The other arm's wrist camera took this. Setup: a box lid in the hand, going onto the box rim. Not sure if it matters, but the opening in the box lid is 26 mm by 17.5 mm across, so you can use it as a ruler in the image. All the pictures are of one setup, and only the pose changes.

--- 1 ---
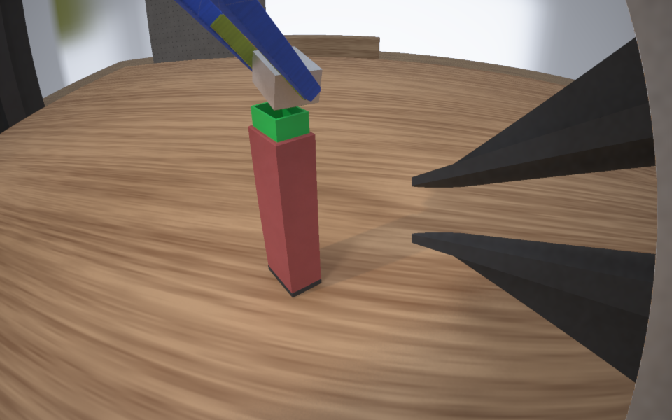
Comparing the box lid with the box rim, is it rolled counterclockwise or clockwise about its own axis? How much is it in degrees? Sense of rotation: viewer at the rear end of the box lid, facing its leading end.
7.2° clockwise

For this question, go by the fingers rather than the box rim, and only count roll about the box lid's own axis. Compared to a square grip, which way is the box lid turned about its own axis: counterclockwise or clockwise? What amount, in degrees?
7.3° clockwise

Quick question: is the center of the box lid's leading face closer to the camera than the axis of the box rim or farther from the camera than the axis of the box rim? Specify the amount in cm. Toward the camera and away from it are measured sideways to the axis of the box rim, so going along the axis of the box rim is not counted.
0.13 cm farther

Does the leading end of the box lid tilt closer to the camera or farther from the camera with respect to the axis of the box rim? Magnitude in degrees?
10.5° farther

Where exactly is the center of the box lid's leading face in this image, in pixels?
[284, 92]

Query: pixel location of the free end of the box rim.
[278, 108]

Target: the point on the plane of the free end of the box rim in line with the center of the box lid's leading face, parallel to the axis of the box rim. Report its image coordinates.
[285, 106]

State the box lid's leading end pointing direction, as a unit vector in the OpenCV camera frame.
[-0.12, 0.70, 0.70]

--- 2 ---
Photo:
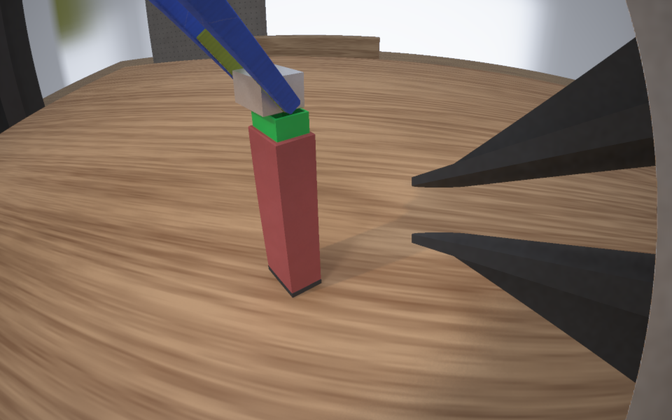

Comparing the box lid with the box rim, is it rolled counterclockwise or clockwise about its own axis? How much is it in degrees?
1.4° counterclockwise

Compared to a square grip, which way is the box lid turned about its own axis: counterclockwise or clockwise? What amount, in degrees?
0.0°

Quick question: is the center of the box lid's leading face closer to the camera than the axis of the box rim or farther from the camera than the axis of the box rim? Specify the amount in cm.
0.24 cm farther

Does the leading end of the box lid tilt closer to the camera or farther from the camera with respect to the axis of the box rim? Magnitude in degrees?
1.4° closer

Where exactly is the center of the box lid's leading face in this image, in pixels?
[268, 104]

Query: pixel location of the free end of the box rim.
[278, 108]

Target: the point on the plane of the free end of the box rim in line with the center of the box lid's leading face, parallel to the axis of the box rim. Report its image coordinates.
[268, 107]

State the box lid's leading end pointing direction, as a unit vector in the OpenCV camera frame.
[-0.01, 0.83, 0.56]

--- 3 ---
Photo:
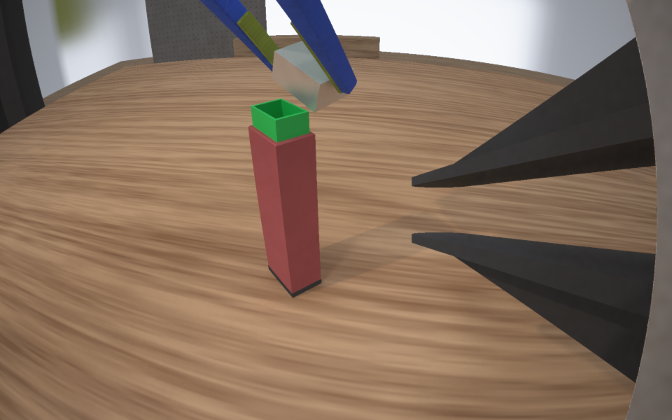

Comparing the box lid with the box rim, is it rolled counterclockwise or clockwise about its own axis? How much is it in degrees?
11.3° counterclockwise

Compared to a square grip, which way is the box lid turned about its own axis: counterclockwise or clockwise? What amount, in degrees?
2.0° clockwise

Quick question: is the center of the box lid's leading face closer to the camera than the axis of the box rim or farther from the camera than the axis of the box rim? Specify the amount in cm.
0.61 cm farther

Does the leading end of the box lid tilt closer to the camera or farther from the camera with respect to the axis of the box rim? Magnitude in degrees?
23.0° farther

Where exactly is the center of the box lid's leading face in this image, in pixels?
[308, 87]

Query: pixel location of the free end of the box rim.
[278, 108]

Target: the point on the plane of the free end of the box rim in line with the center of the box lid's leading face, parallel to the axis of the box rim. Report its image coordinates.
[309, 102]

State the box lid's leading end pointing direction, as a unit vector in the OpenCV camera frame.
[-0.18, 0.53, 0.83]

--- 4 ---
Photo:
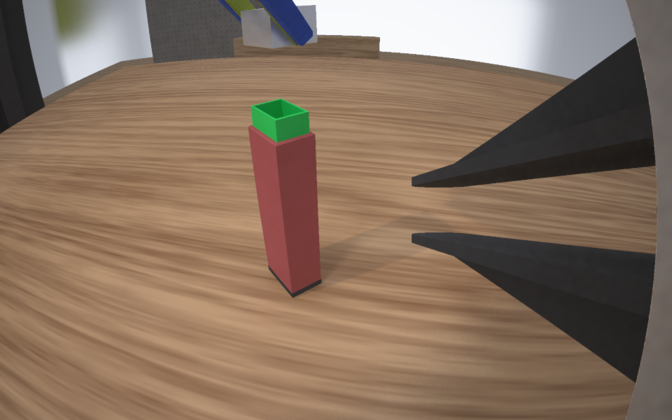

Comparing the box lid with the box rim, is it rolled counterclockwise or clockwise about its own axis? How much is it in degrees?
0.2° clockwise

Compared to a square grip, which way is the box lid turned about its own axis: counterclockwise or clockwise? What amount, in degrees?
0.3° clockwise

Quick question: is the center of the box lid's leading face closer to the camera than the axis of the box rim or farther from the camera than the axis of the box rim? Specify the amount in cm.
0.07 cm farther

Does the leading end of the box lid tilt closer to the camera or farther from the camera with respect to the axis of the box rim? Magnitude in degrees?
2.6° closer

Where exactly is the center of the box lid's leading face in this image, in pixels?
[278, 43]

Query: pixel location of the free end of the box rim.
[278, 108]

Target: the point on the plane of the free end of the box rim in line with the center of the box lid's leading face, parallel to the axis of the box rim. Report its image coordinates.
[282, 107]

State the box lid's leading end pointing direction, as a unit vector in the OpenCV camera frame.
[0.03, 0.84, 0.55]

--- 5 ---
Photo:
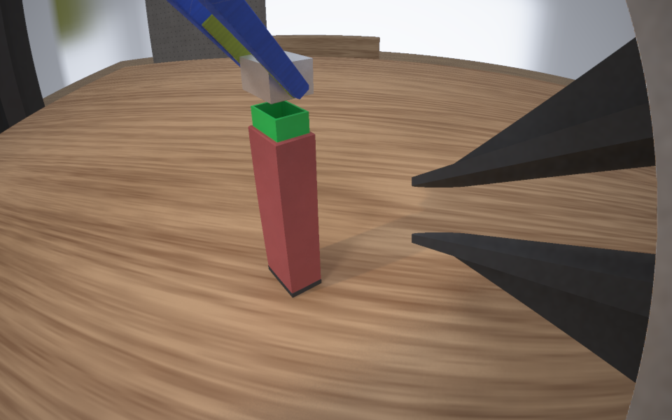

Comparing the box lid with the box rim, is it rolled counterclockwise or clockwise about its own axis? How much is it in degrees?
0.0°

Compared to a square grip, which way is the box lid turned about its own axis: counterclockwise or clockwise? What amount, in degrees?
0.0°

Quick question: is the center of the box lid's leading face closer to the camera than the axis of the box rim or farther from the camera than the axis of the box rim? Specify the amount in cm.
0.01 cm farther

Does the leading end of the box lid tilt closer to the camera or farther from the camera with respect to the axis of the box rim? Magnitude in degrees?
0.1° farther

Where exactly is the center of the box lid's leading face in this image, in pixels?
[276, 91]

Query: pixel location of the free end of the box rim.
[278, 108]

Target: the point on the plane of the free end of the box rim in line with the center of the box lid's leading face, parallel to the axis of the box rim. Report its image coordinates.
[277, 108]

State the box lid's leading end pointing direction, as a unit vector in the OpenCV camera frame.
[0.00, 0.81, 0.58]

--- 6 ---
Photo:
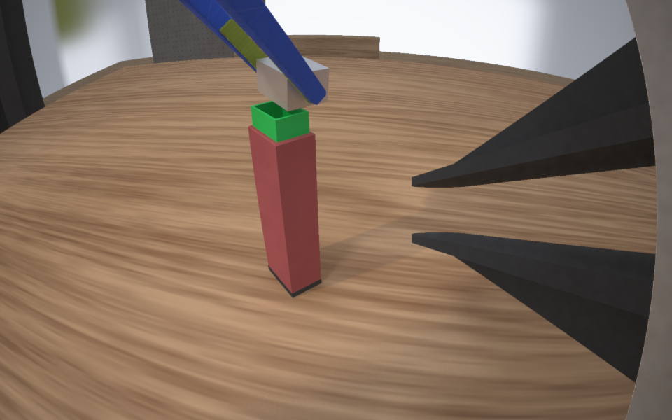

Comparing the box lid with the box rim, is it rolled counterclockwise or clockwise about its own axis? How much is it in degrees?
0.0°

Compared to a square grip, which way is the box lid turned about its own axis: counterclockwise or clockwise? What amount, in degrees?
0.0°

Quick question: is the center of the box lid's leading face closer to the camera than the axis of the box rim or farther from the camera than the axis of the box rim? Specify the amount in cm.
0.42 cm farther

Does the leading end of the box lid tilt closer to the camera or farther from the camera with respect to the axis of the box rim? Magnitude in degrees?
4.9° farther

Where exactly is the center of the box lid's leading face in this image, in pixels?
[291, 96]

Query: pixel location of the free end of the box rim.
[278, 108]

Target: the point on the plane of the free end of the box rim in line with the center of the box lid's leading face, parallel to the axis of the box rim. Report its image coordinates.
[291, 104]

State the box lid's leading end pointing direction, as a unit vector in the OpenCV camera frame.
[-0.05, 0.76, 0.64]

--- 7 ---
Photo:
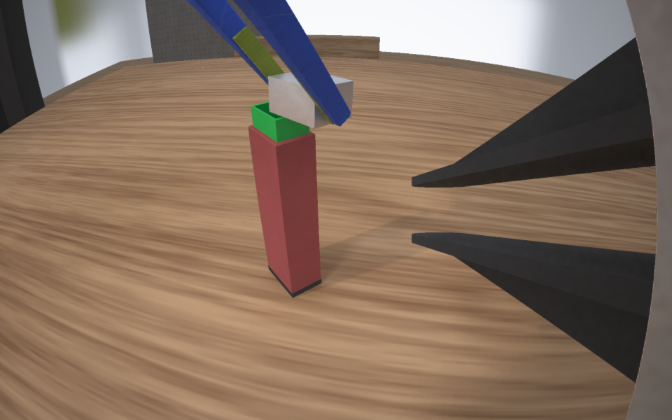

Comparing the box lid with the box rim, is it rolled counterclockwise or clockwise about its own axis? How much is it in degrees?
8.4° counterclockwise

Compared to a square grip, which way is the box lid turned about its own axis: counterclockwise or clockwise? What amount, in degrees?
8.4° counterclockwise

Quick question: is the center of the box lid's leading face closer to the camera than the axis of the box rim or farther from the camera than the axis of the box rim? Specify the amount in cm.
1.27 cm closer

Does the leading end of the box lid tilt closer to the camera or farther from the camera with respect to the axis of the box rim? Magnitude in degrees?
2.1° closer

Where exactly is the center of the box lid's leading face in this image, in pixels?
[309, 114]

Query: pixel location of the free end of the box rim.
[278, 108]

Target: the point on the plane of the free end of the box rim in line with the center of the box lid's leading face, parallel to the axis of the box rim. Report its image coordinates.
[309, 116]

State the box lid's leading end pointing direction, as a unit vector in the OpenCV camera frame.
[-0.03, 0.84, 0.55]

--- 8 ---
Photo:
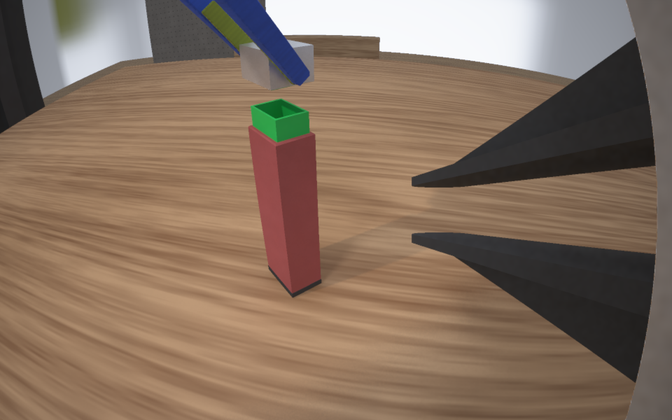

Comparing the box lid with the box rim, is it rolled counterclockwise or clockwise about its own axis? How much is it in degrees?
0.0°

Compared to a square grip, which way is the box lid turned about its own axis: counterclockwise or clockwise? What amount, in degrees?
0.0°

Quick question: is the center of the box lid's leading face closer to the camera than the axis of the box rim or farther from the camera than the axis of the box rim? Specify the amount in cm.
0.00 cm

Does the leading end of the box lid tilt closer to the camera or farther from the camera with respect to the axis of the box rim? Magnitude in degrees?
0.0°

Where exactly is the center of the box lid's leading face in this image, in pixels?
[276, 79]

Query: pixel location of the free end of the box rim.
[278, 108]

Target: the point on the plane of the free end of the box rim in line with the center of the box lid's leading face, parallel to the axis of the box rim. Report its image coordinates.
[278, 108]

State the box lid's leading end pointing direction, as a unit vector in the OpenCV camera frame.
[0.00, 0.81, 0.58]
